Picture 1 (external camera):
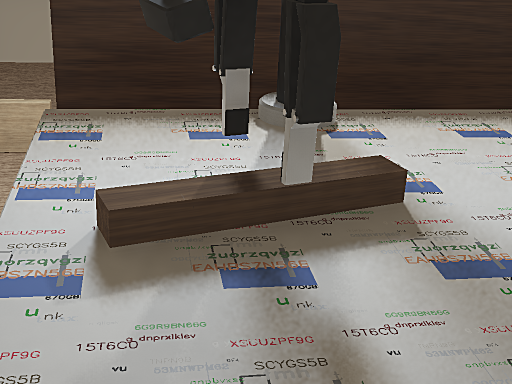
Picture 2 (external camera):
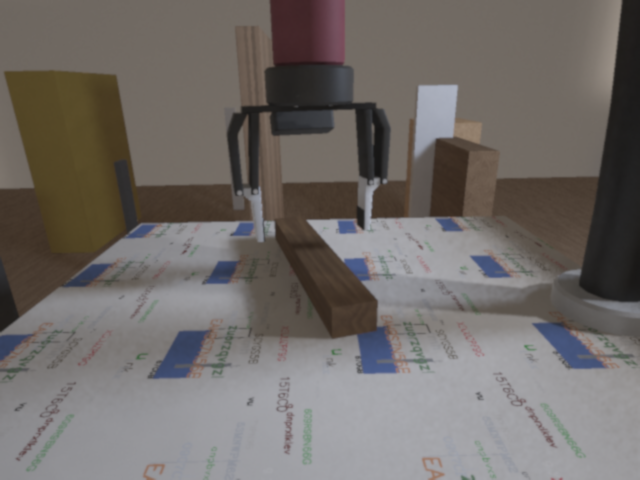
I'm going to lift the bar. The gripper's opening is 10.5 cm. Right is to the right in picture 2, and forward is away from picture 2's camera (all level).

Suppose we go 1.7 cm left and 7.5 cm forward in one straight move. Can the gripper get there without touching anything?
Yes.
